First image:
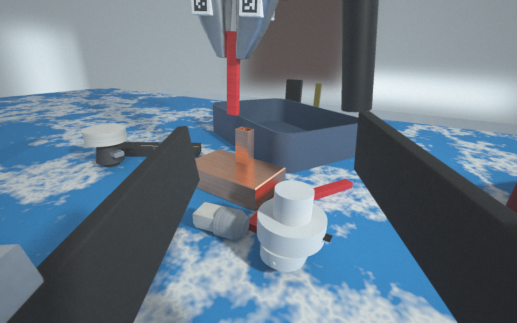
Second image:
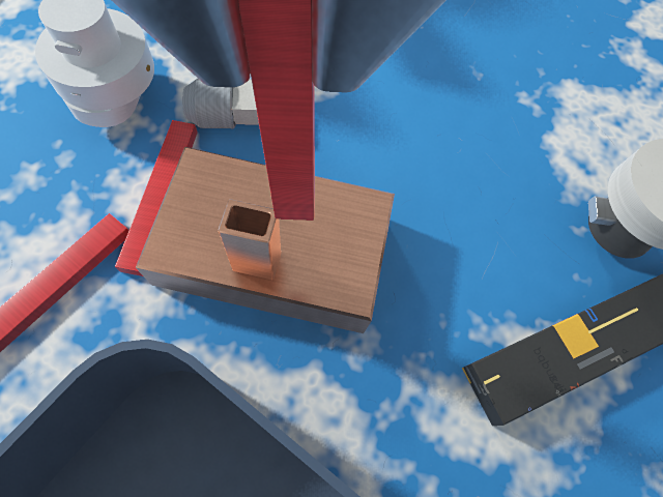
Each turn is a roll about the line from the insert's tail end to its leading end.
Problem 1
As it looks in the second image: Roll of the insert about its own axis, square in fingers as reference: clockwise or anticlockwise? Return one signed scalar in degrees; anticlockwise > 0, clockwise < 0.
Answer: 0
